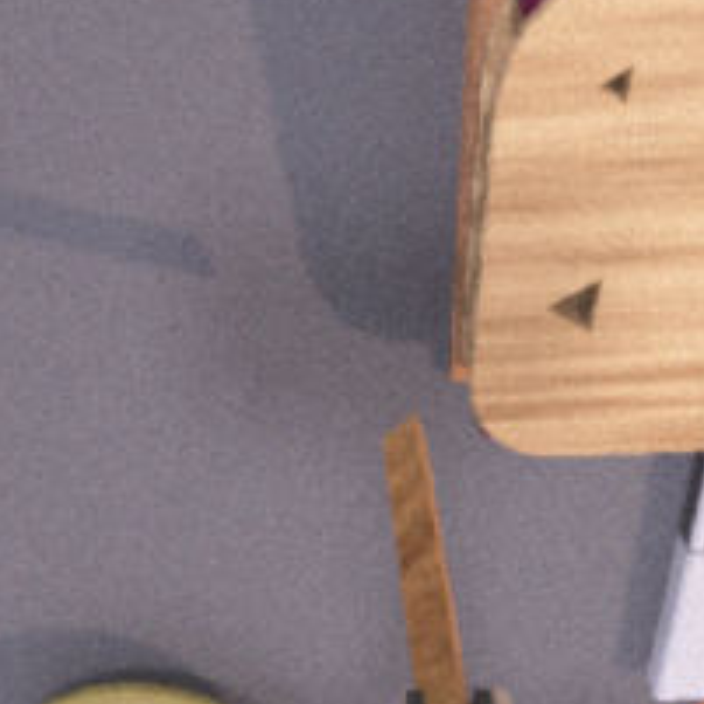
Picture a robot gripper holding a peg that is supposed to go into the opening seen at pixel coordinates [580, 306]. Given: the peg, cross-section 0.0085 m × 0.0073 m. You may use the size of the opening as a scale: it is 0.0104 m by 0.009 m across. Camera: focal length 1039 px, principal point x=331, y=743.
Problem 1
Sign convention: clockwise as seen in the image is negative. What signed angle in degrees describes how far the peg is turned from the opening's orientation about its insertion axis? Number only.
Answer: 15.7

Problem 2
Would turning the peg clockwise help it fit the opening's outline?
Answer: Yes.

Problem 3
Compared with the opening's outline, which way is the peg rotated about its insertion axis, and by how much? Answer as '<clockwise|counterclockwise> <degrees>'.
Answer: counterclockwise 15.7

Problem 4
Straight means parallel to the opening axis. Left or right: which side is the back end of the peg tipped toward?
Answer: Right

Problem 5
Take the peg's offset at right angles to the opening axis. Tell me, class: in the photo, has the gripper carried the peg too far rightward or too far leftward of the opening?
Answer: It has carried it too far leftward.

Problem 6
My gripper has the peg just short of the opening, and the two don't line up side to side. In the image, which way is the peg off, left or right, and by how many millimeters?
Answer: Left, 33 mm

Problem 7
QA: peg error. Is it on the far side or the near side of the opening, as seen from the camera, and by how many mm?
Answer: Far side, 11 mm
